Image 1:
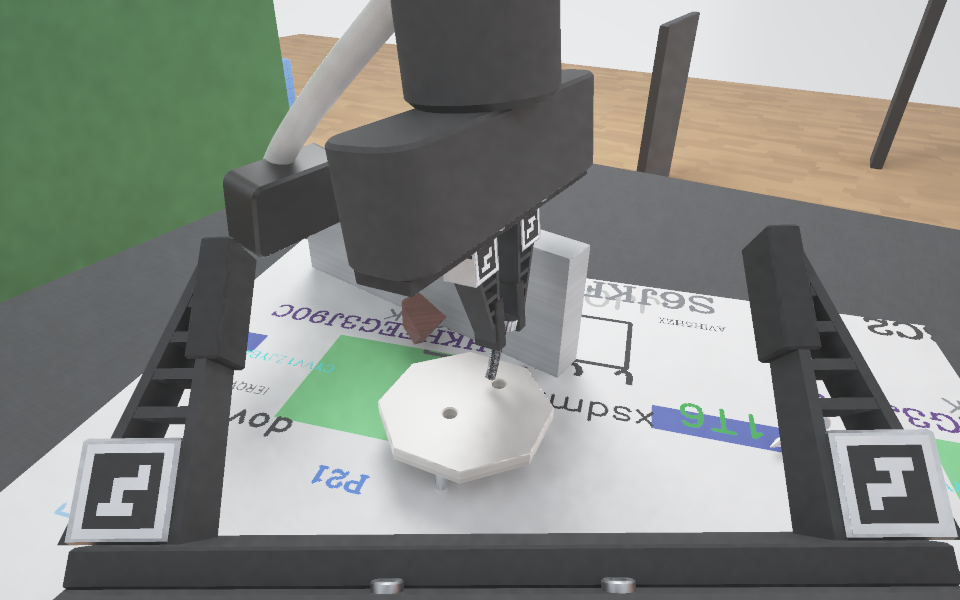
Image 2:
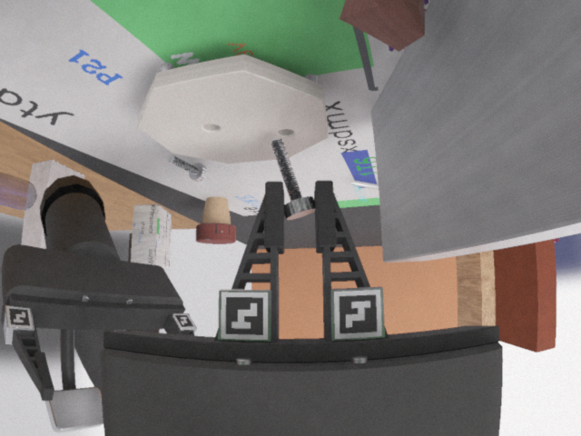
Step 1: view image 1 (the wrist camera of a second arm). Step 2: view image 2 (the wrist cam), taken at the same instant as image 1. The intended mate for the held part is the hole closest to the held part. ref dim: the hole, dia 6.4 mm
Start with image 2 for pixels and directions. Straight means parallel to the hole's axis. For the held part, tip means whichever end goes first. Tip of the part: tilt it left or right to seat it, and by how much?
Right by 18°

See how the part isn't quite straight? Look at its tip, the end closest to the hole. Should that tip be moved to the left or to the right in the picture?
Right

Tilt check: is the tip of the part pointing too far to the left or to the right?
left

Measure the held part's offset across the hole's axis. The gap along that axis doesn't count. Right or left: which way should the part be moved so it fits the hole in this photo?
right

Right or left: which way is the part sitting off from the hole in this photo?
left

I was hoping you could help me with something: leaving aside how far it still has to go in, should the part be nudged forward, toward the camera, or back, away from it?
back
